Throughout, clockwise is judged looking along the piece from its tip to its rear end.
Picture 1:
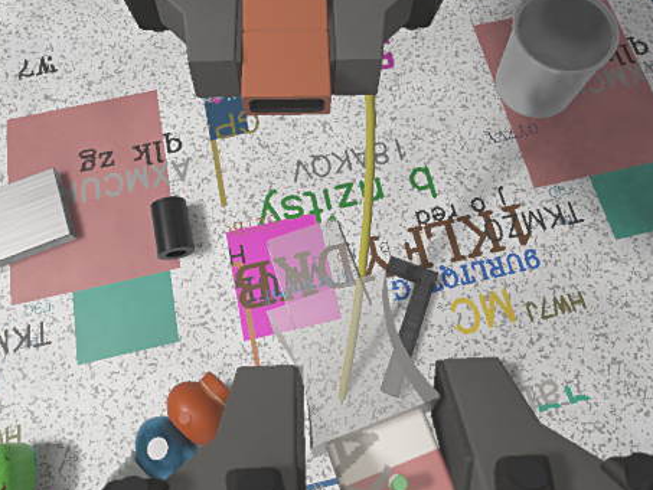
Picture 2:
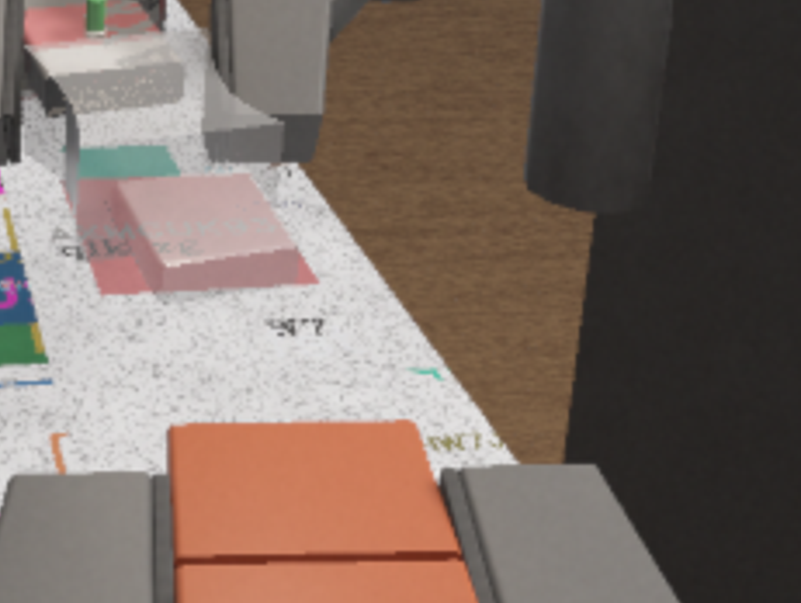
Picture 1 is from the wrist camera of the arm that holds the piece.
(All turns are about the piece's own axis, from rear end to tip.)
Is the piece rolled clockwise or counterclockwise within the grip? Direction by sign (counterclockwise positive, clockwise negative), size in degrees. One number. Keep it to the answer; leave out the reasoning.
-3
